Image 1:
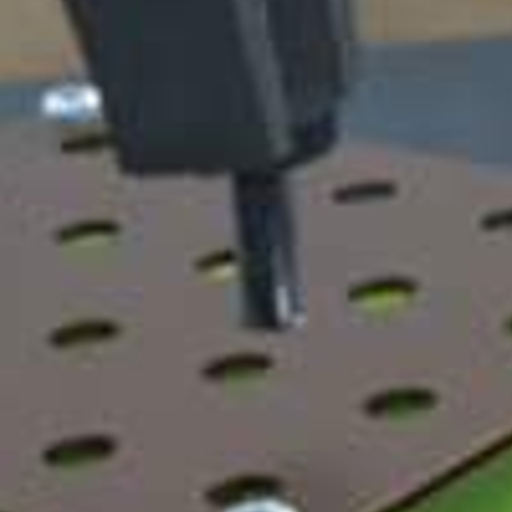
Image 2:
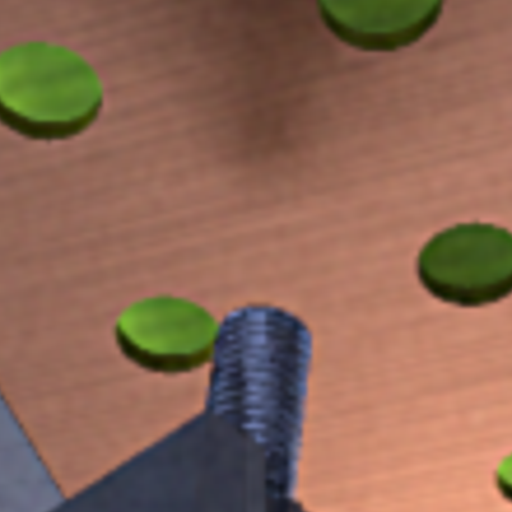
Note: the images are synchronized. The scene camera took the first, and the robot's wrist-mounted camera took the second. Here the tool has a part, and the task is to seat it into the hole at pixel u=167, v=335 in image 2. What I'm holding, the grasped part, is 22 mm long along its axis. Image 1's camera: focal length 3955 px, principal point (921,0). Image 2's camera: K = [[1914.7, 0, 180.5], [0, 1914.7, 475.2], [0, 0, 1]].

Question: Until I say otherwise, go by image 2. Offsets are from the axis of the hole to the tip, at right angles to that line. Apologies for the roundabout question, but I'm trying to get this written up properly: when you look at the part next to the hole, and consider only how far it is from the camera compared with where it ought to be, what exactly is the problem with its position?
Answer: It's too close to the camera
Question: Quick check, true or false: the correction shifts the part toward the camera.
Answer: False
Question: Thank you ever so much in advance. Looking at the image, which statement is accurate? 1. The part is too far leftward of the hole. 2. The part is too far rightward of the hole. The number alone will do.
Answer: 2
